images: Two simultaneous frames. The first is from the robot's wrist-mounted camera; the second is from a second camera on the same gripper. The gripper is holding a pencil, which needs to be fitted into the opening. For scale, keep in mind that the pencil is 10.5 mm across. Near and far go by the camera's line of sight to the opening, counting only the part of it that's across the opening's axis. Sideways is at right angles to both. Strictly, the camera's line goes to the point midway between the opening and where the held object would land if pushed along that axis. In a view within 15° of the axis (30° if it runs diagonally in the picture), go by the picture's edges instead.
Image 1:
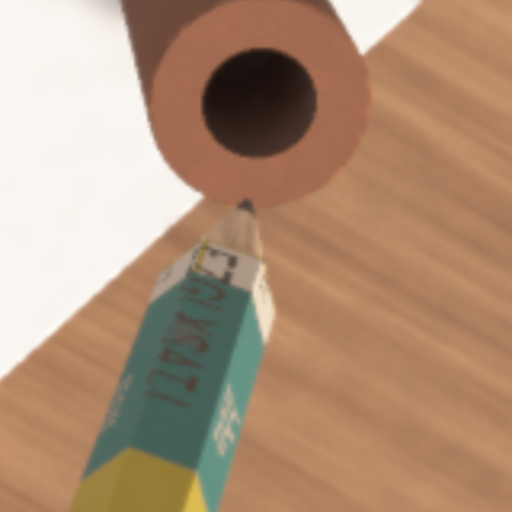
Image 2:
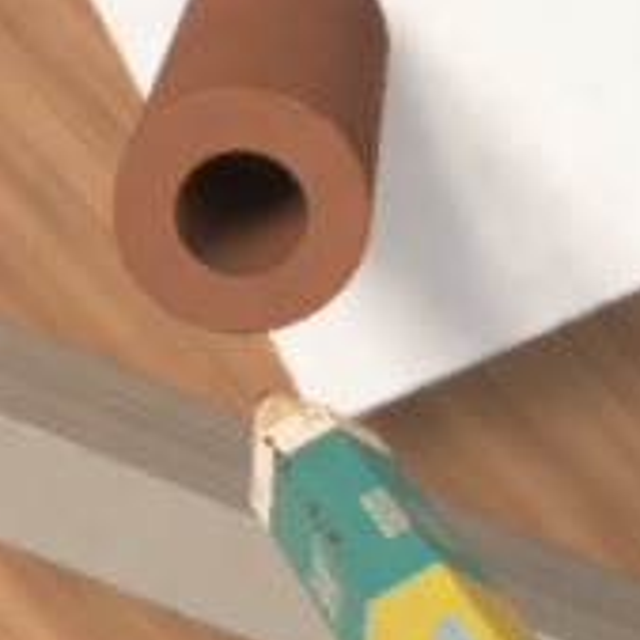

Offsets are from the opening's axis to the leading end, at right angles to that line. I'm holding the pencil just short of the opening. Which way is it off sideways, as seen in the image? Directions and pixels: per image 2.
Right.
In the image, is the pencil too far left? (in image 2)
No
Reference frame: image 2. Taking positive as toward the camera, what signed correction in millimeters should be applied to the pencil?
+2.0 mm
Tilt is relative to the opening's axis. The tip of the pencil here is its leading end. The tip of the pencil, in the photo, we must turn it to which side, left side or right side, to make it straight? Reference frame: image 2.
right
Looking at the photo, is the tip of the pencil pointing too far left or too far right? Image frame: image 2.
It's pointing too far left.
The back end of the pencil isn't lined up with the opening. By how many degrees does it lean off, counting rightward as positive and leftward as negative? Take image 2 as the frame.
+14.6°
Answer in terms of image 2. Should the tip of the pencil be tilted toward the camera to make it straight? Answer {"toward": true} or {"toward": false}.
{"toward": true}
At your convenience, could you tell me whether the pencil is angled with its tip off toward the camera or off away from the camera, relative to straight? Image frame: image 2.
Away
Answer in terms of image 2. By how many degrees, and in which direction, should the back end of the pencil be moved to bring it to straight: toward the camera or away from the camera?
6.7°, away from the camera
